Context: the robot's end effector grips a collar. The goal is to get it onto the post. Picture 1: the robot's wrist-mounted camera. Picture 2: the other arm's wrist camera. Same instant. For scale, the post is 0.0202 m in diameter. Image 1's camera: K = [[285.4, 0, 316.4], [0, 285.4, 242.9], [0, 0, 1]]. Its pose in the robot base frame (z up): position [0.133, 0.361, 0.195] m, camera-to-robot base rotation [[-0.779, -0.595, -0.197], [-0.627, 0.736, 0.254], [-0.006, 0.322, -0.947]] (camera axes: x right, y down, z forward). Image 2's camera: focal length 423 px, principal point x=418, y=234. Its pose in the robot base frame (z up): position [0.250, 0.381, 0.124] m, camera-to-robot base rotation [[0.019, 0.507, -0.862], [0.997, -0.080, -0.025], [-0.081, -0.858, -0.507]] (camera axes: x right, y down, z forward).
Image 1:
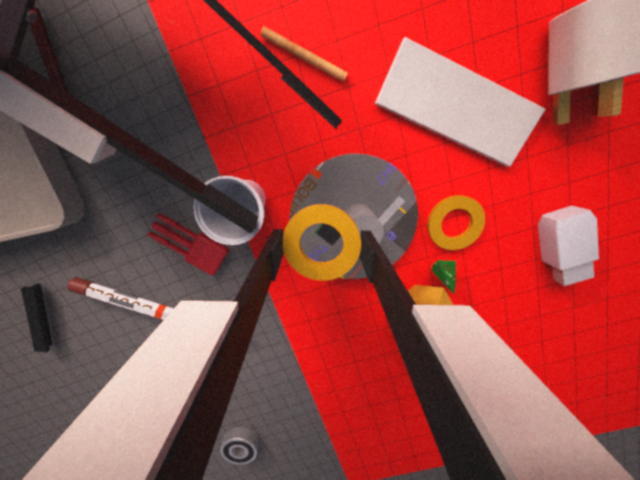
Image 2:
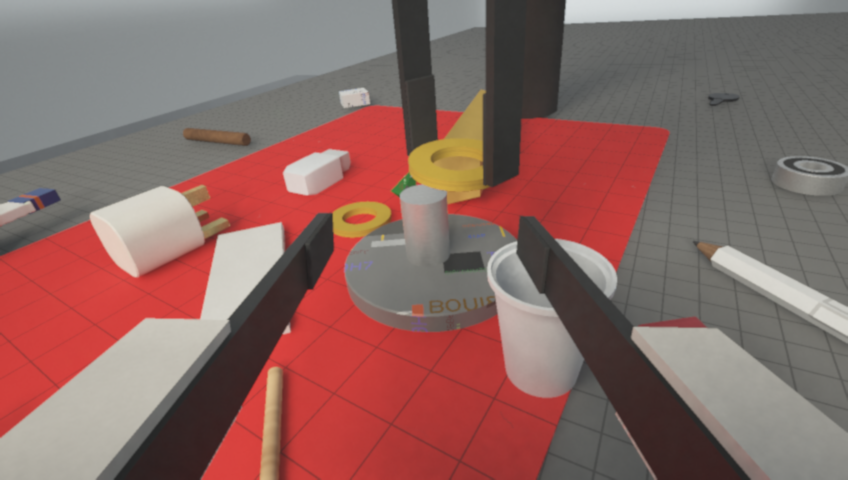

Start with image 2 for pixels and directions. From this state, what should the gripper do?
Tilt the collar's tail end 3 degrees left and 4 degrees farther from the camera, pivoting on its leading end. Move the collar 14.6 mm left and 18.2 mm farther from the camera. Then push it straight on.

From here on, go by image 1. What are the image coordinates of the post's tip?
x=364, y=233

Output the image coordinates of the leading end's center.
x=321, y=242

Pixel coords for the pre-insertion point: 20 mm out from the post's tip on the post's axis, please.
x=371, y=245

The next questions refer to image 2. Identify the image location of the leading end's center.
x=458, y=167

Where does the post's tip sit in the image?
x=423, y=194

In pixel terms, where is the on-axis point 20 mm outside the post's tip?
x=419, y=149

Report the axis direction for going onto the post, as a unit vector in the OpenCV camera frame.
[0.08, 0.86, 0.51]

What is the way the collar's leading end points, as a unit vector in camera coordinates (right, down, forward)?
[0.04, 0.82, 0.57]

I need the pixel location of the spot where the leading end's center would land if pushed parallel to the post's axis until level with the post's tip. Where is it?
x=460, y=211

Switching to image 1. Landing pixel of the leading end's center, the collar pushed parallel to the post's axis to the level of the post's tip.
x=321, y=231
